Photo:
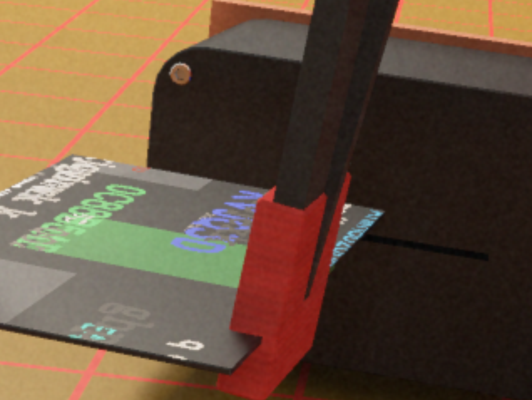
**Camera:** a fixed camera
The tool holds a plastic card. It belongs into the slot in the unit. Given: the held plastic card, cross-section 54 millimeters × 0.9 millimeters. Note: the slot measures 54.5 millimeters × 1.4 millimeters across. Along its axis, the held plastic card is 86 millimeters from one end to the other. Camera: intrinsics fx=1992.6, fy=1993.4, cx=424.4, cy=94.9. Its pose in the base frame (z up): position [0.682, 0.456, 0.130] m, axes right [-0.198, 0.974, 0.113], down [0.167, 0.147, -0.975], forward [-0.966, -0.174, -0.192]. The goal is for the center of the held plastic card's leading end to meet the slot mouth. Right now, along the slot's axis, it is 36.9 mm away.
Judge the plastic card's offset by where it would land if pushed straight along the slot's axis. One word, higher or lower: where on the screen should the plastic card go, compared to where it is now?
lower

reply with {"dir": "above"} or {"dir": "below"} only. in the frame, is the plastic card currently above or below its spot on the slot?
{"dir": "above"}

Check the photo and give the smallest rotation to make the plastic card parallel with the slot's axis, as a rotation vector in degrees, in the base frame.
[0, 0, 0]

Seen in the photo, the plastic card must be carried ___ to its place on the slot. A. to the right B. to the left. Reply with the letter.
A

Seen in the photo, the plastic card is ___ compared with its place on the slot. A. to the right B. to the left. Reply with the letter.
B

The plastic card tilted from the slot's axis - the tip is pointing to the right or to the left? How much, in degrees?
0 deg

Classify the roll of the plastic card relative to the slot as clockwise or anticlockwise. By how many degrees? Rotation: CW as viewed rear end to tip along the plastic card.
1 deg clockwise

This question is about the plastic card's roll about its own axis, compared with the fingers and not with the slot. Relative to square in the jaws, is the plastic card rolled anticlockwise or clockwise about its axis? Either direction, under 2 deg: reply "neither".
anticlockwise

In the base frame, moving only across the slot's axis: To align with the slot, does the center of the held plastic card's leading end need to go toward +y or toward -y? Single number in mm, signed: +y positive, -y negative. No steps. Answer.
12.5

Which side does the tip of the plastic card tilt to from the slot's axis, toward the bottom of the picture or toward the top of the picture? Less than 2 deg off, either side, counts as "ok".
ok

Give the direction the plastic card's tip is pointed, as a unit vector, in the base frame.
[-1.00, 0.00, 0.00]
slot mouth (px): (342, 233)
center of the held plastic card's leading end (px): (226, 184)
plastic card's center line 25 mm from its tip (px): (178, 218)
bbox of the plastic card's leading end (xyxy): [80, 155, 377, 214]
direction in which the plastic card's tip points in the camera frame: [0.20, -0.17, 0.97]
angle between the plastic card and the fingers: 90 deg
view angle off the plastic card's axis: 21 deg
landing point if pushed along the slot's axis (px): (285, 142)
